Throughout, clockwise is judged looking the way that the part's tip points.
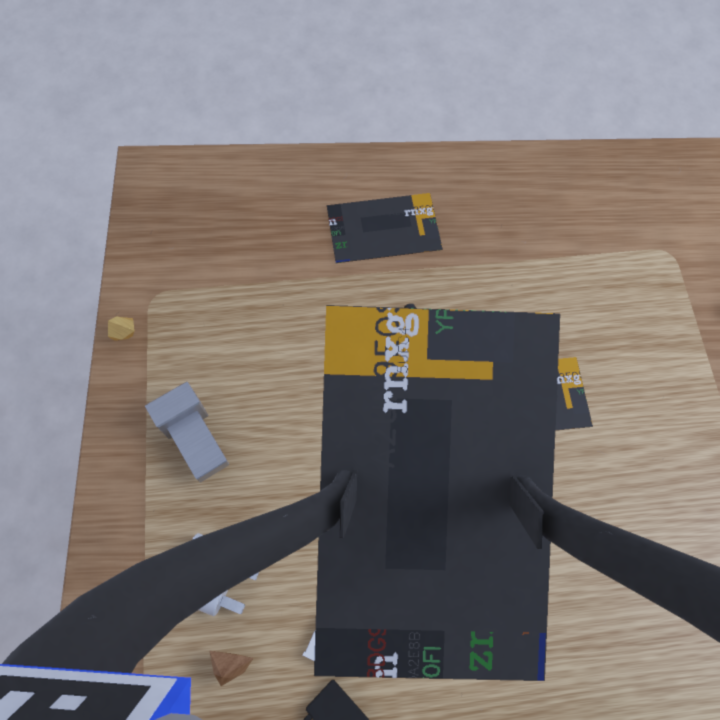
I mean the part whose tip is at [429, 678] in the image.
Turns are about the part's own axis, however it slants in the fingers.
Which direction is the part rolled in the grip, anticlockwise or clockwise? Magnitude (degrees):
5.6 degrees anticlockwise
